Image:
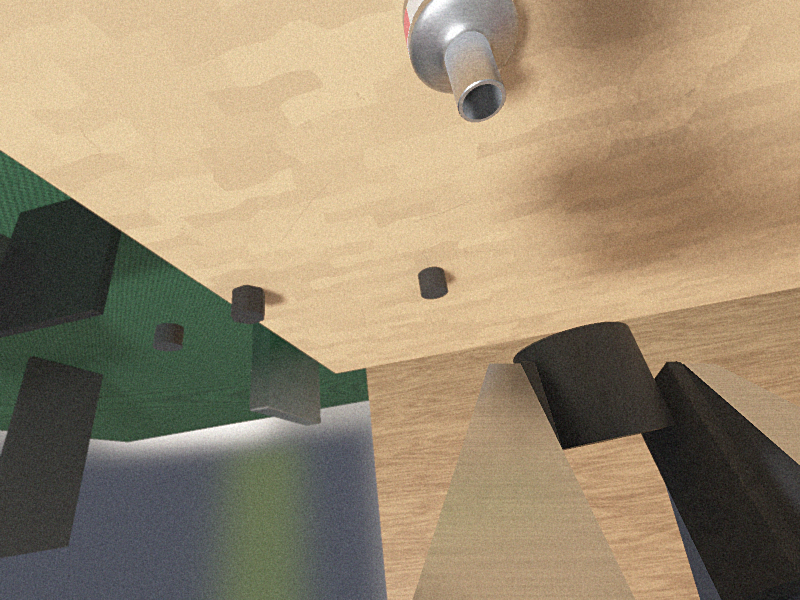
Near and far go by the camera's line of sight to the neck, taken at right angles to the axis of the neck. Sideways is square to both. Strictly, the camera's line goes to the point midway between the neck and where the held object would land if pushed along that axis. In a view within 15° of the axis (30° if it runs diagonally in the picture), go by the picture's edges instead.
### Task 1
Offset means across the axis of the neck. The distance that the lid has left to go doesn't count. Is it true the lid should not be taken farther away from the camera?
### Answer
No

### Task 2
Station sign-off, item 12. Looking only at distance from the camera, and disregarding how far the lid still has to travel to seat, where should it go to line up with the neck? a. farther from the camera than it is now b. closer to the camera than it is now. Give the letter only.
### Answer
a

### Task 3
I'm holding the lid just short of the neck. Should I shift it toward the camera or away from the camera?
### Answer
I should shift it away from the camera.

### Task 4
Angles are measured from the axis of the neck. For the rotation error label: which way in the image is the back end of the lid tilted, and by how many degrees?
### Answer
Right, 3.4°
